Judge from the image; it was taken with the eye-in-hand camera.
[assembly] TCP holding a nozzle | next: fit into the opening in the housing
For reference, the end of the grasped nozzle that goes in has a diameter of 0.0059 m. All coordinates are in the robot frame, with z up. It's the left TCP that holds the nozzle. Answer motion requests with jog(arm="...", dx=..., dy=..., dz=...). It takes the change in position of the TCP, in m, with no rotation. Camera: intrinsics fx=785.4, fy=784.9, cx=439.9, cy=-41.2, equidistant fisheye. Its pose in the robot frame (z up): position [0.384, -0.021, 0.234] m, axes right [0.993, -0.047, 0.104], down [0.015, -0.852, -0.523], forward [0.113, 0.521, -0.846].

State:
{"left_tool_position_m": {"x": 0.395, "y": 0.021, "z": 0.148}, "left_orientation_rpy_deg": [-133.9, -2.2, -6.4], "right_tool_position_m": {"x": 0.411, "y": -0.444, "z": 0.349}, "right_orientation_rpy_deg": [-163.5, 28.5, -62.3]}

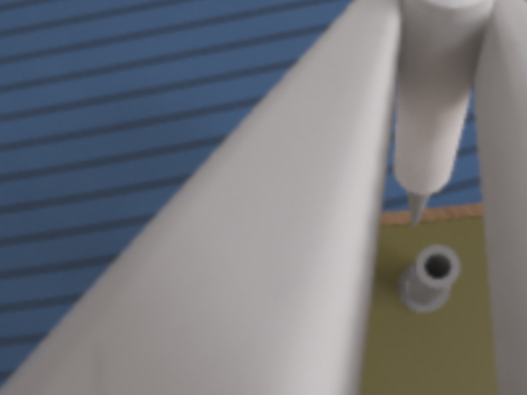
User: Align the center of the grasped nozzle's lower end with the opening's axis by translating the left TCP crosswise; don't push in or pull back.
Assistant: jog(arm="left", dx=0.007, dy=-0.006, dz=0.000)
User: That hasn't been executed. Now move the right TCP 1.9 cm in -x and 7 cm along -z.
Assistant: jog(arm="right", dx=-0.019, dy=0.000, dz=-0.070)
